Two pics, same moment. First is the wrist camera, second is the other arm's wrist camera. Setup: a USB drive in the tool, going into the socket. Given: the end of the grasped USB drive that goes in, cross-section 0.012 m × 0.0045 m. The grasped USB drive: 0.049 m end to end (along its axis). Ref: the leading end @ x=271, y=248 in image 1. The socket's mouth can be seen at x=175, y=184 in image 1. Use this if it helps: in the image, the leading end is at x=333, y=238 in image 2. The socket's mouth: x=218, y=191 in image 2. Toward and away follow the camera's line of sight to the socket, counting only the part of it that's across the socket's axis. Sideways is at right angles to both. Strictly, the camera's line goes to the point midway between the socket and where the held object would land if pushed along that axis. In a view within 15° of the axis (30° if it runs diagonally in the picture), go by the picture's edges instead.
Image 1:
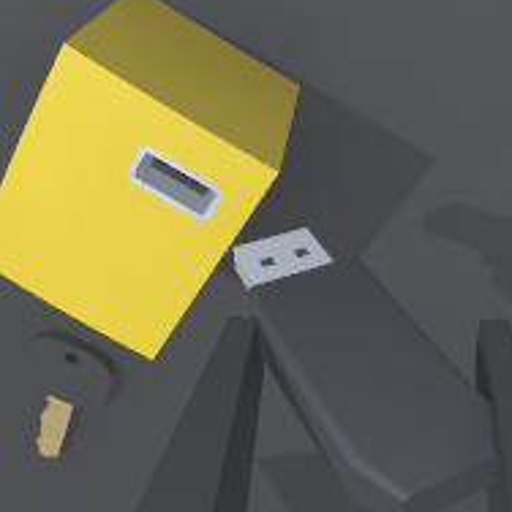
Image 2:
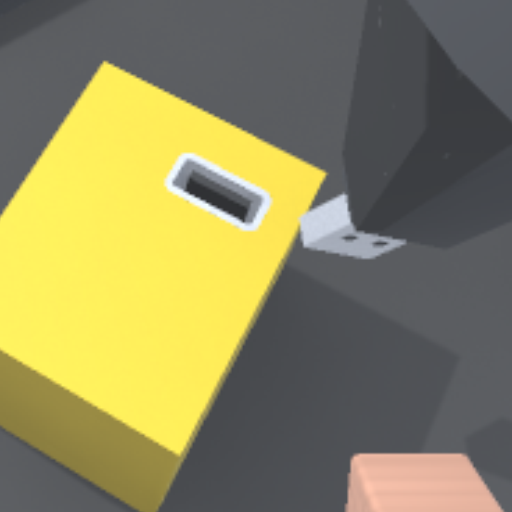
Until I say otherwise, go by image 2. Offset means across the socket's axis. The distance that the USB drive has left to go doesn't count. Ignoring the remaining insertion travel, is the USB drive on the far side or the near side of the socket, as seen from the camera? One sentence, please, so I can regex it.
It is on the near side.

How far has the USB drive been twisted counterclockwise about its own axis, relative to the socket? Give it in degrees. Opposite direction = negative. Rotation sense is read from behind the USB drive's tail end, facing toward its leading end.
33

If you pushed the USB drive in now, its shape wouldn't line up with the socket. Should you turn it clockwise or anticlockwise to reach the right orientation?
Turn it clockwise.

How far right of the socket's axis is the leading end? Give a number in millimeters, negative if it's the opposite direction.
17.2

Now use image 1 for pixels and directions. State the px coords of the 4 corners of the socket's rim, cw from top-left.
x=146, y=151, x=218, y=193, x=203, y=216, x=132, y=175

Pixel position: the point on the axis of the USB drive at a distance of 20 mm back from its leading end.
x=328, y=329

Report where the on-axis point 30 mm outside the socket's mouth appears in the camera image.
x=117, y=304

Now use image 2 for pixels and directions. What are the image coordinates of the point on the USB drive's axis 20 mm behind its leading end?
x=439, y=187

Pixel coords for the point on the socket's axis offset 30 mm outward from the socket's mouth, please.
x=251, y=83

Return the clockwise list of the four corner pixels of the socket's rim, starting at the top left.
x=187, y=157, x=265, y=198, x=250, y=226, x=171, y=184

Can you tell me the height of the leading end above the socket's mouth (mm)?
3.0

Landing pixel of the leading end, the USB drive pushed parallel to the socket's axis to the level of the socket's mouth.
x=329, y=247

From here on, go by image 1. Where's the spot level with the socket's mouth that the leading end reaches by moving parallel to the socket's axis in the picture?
x=273, y=237
